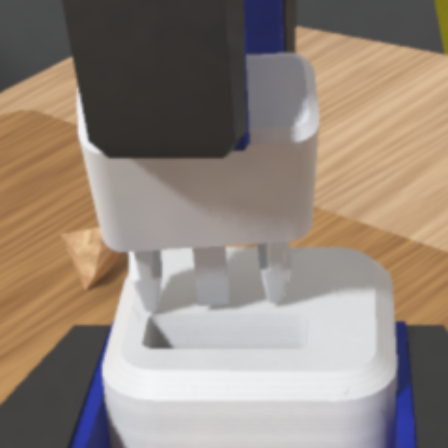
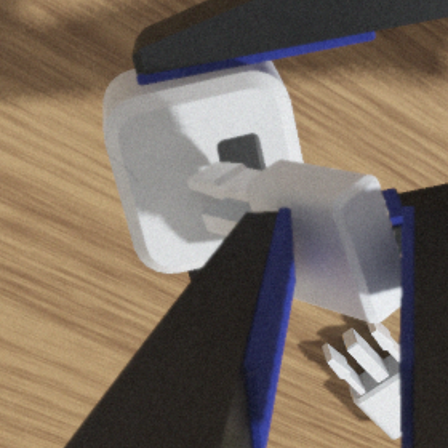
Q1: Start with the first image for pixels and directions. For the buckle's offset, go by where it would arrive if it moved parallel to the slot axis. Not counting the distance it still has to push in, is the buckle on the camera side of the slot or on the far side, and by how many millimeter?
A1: On the far side, 6 mm.
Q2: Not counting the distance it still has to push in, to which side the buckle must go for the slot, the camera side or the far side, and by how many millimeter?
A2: To the camera side, 6 mm.
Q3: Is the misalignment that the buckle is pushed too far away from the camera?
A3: Yes
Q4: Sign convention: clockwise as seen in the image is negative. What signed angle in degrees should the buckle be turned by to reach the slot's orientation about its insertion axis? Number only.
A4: -7
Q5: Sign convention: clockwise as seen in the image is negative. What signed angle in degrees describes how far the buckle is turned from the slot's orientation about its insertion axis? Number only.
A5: 7
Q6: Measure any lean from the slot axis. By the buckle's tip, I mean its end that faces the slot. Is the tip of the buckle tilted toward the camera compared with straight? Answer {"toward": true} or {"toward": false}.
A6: {"toward": false}
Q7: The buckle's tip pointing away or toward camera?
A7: away
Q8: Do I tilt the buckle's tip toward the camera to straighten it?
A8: Yes.
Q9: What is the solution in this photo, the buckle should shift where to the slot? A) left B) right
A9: B
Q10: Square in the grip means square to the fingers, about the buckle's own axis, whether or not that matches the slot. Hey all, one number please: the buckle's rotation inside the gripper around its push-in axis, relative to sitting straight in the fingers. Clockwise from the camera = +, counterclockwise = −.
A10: -20°
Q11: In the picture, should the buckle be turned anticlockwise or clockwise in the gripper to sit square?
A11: clockwise
